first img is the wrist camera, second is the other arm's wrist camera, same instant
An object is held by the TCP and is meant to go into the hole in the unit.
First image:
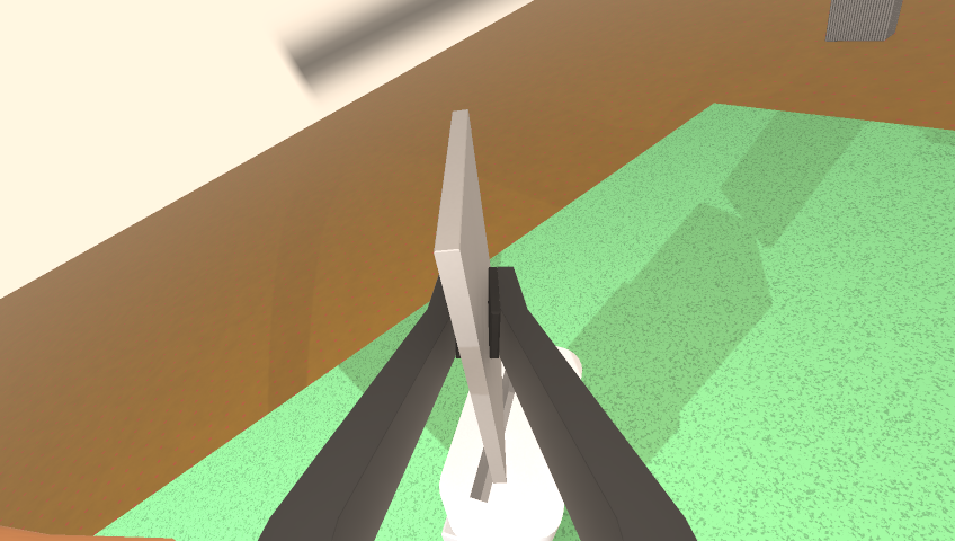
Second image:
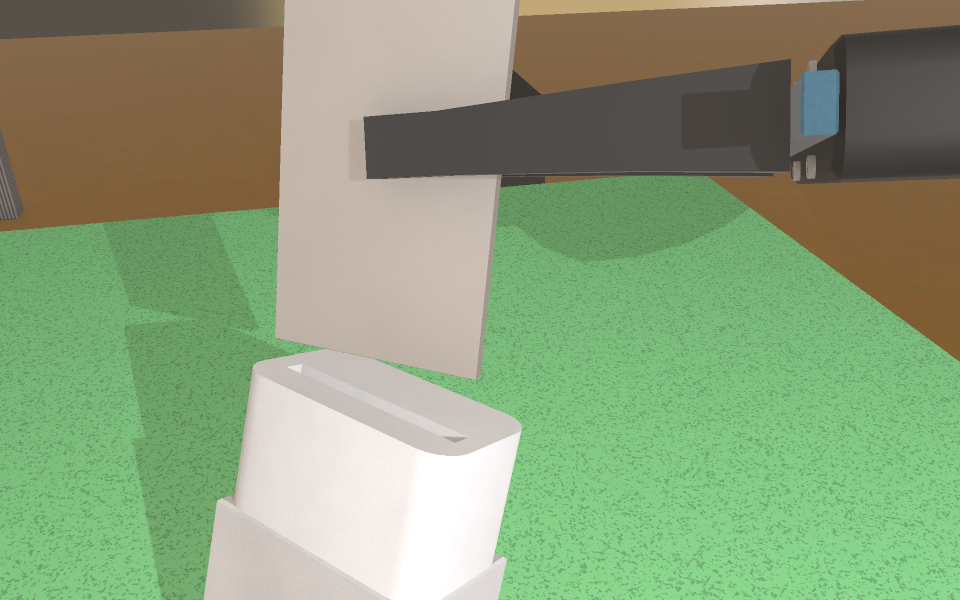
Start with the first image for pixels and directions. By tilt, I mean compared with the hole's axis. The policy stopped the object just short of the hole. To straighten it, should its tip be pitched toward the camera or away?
Its tip should be pitched away from the camera.
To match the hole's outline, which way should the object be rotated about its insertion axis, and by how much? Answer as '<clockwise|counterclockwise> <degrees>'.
clockwise 16
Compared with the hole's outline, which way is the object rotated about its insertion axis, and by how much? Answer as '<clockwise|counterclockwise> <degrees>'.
counterclockwise 16
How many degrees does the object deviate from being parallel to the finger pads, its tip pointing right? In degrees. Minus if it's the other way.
7
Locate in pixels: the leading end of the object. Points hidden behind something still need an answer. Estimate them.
(497, 398)
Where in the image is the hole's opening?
(500, 416)
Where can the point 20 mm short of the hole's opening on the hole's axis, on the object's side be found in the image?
(500, 393)
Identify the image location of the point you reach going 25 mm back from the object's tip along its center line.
(490, 360)
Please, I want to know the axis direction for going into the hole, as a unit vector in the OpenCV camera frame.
[0.03, 0.69, 0.72]
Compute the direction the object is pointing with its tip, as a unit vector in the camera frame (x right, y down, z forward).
[0.13, 0.74, 0.67]
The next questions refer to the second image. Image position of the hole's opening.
(372, 400)
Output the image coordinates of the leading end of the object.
(375, 356)
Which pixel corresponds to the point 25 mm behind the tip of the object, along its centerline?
(380, 271)
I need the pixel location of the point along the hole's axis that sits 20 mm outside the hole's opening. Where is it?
(384, 334)
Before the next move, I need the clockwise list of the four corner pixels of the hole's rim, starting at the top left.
(286, 367), (302, 363), (468, 437), (455, 442)
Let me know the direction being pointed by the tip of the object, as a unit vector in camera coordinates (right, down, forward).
[-0.10, 0.95, 0.29]
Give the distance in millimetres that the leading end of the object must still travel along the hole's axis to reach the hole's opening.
13 mm
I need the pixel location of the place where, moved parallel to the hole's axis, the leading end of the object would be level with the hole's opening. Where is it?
(367, 400)
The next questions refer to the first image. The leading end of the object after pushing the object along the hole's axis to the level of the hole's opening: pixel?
(497, 414)
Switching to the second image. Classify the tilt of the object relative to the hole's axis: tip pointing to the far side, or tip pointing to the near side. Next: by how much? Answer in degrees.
far side, 4°
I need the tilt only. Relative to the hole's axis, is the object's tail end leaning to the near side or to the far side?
near side
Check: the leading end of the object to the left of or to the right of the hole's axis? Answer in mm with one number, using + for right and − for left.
-1
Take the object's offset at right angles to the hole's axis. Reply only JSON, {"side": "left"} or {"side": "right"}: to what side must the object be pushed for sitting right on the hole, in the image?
{"side": "right"}
